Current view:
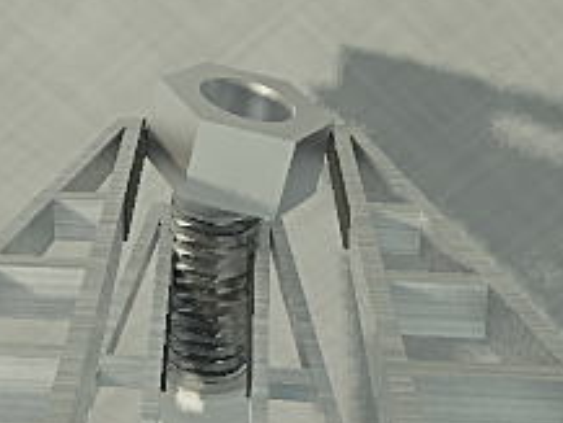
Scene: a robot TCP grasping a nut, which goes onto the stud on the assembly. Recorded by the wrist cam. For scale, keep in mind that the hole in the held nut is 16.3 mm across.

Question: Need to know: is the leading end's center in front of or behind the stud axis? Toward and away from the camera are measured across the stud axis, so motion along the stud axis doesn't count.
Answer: in front

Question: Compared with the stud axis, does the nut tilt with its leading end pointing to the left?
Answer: yes

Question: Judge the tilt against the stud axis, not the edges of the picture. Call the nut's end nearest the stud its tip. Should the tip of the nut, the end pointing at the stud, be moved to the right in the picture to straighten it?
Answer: Yes
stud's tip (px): (217, 194)
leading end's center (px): (228, 174)
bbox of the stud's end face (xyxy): [175, 175, 259, 215]
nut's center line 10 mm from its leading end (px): (242, 119)
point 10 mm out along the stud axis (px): (220, 139)
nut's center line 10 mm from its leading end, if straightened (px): (231, 117)
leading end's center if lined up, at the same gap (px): (219, 163)
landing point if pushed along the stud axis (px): (226, 205)
